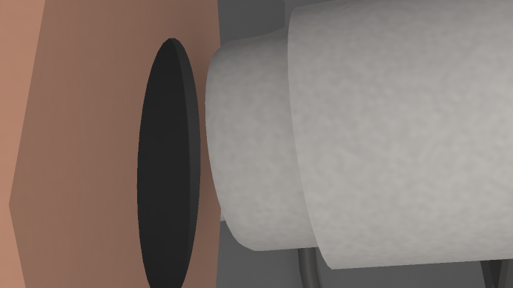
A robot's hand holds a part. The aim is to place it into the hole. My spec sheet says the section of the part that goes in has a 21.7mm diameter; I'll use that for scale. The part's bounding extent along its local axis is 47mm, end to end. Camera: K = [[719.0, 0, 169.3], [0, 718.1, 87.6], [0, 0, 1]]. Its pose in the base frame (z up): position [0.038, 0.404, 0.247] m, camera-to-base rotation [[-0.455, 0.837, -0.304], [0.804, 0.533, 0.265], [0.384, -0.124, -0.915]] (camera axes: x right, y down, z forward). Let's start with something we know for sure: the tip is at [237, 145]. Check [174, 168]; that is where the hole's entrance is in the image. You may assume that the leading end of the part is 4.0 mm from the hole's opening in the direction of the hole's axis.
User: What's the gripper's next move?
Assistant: Tilt the part's rear end 8° toward the bottom of the picture and 7° further from the camera, pivoting on its tip. Shift the part 2 mm toward the bottom of the picture and 11 mm nearer to the camera. Then slide it straight in.
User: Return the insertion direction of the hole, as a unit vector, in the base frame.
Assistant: [0.37, -0.72, -0.59]
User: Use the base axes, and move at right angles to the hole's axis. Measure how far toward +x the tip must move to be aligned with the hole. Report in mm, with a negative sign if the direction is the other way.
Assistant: +6
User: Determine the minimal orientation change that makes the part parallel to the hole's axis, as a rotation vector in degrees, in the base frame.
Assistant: [-8, 1, -6]
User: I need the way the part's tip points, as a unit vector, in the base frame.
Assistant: [0.44, -0.58, -0.68]
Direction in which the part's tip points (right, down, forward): [-0.93, 0.15, 0.34]
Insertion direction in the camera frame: [-0.97, 0.00, 0.24]
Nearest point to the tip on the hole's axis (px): [218, 170]
